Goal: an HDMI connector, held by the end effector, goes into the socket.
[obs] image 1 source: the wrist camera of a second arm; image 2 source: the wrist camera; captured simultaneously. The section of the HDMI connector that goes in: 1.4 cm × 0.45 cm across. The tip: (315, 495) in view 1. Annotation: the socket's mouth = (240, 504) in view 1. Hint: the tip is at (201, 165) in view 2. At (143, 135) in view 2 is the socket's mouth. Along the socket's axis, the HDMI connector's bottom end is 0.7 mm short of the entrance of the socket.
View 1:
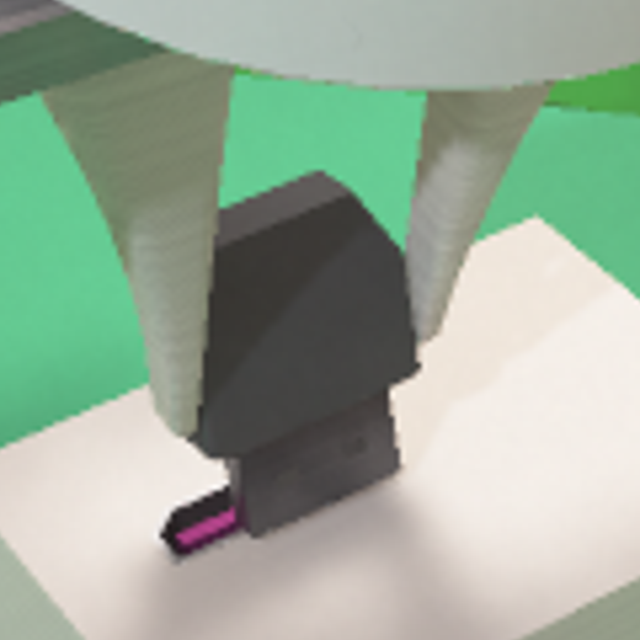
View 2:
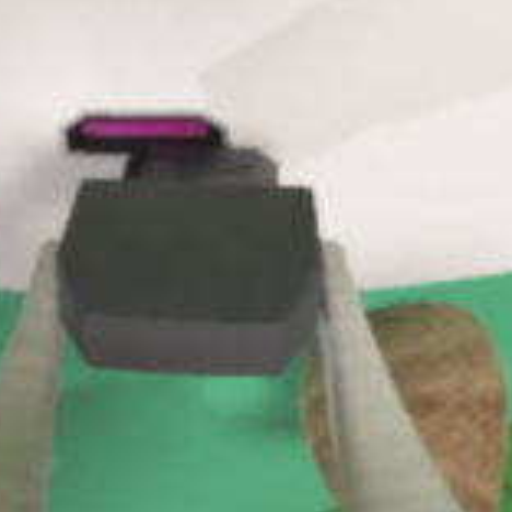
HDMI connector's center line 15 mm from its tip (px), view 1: (284, 337)
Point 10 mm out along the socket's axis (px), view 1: (234, 412)
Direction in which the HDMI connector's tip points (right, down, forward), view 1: [0.17, 0.83, 0.54]
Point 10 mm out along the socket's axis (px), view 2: (134, 210)
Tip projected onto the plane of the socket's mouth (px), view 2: (202, 160)
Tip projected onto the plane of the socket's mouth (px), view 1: (315, 502)
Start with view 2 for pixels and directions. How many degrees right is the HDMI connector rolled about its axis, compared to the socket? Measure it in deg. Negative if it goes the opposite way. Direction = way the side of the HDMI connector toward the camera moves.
+2.4
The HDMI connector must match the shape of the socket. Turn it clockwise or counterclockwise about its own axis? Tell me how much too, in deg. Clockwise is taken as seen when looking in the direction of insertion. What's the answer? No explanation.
2.4 degrees counterclockwise
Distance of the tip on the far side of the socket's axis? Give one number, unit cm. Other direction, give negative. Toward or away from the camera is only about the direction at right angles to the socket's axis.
+0.27
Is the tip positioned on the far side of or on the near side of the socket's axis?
Far side
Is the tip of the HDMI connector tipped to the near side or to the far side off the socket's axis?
Far side
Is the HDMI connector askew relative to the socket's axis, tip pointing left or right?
Right
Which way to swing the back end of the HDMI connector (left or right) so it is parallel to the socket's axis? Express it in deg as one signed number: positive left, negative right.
-2.6
